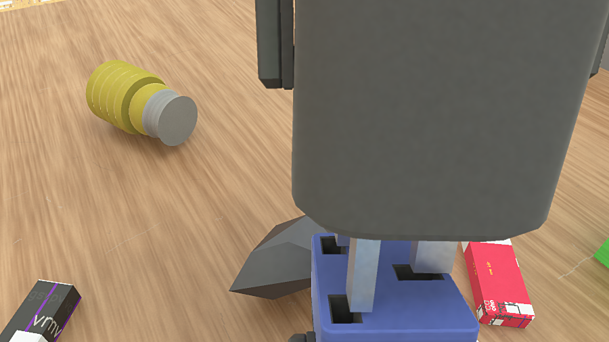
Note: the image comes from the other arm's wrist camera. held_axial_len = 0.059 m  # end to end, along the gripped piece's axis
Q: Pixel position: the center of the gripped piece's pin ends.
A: [394, 268]
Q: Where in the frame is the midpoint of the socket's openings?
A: [382, 272]
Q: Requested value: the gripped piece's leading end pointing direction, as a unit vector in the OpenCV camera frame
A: [-0.02, 0.92, 0.39]
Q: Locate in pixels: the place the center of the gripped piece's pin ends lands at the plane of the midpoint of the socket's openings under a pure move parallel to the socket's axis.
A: [394, 270]
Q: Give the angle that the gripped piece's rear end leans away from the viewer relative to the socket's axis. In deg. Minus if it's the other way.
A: 1
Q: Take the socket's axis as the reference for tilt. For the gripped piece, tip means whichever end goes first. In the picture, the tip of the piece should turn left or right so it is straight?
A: right
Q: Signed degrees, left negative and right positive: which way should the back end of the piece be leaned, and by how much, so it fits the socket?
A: -2°
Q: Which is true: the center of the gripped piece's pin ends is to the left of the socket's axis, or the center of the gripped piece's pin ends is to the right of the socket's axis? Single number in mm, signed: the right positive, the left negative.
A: 2.4
